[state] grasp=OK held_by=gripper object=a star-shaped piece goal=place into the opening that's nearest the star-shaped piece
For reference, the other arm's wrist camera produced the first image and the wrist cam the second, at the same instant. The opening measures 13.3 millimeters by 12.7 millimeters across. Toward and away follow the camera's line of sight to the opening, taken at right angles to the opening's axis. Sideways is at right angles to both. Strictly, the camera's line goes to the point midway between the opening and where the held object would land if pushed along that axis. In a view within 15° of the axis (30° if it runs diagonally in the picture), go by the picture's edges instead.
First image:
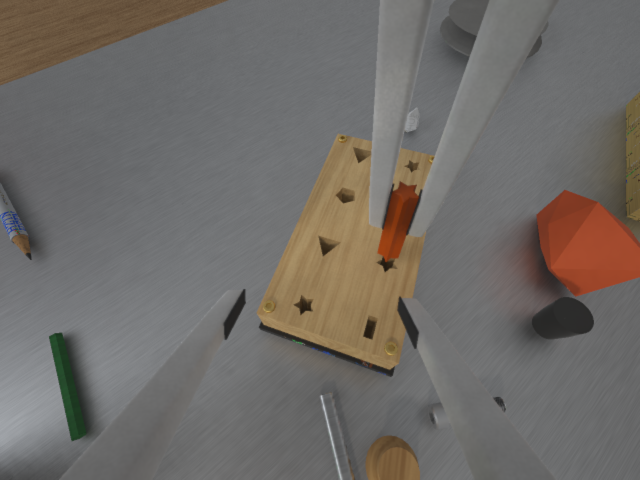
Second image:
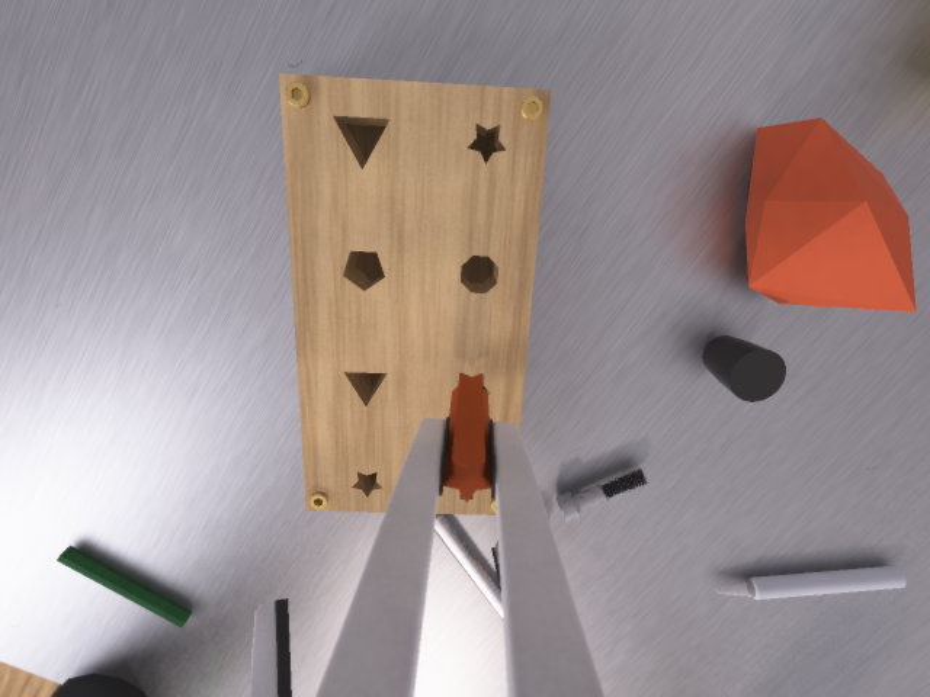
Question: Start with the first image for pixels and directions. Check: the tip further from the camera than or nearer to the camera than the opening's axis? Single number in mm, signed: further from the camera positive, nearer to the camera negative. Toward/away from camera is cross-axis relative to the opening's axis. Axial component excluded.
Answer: 2.8
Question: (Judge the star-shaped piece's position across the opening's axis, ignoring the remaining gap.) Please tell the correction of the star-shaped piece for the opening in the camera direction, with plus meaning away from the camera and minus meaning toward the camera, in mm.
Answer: -2.8 mm
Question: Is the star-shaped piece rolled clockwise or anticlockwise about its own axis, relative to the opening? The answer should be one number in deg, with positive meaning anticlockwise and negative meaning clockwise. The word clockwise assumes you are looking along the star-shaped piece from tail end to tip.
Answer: 0.4
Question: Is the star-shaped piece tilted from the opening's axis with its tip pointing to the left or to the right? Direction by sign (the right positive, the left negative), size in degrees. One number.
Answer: 2.7
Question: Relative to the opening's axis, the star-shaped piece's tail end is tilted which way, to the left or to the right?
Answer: left
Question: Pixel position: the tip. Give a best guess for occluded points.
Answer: (388, 253)
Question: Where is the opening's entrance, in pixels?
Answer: (387, 262)
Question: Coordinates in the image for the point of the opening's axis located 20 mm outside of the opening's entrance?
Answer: (394, 246)
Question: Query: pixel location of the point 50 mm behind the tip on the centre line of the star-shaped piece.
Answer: (403, 200)
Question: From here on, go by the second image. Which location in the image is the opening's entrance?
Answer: (473, 388)
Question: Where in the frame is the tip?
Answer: (470, 386)
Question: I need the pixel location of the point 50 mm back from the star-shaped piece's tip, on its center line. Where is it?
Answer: (468, 465)
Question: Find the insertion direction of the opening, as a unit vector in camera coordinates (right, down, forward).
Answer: [-0.03, -0.30, 0.95]
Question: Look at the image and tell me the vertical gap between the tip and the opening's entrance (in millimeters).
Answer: 5.6 mm
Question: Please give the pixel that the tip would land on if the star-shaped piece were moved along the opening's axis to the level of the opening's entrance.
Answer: (469, 380)
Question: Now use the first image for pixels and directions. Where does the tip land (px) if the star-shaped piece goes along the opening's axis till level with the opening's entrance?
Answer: (386, 257)
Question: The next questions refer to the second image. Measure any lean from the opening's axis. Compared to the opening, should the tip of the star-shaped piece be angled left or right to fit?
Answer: Left.
